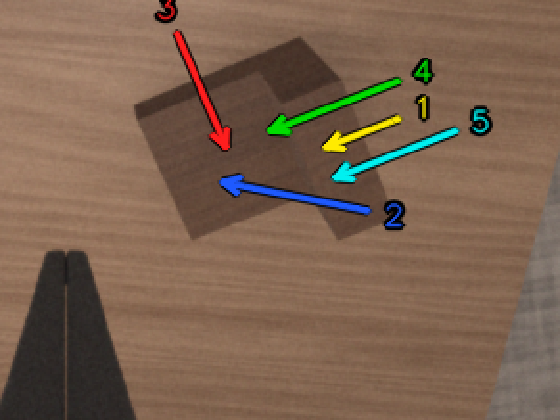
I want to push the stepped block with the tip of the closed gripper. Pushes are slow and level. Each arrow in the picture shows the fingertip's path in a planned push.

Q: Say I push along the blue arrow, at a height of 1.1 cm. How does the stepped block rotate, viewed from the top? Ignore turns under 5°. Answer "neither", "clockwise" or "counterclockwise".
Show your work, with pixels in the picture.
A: The push goes from (367, 210) to (223, 182).
In the picture, it goes mostly left.
The center of mass is at (274, 140). Projected to the push's height, it's at (269, 133).
The push's line passes below the center of mass.
Pushing left, below the center of mass, turns it clockwise.
Answer: clockwise
